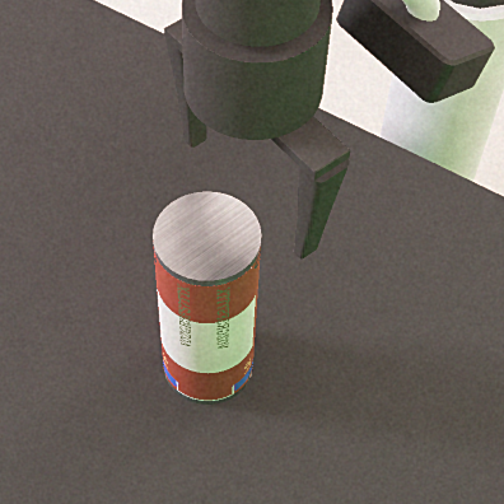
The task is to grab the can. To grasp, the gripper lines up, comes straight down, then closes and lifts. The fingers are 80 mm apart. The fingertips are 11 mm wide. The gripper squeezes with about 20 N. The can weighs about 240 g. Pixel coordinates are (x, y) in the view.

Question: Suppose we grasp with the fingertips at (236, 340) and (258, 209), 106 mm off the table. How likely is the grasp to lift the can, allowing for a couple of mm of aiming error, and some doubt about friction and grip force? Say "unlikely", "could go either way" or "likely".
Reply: could go either way
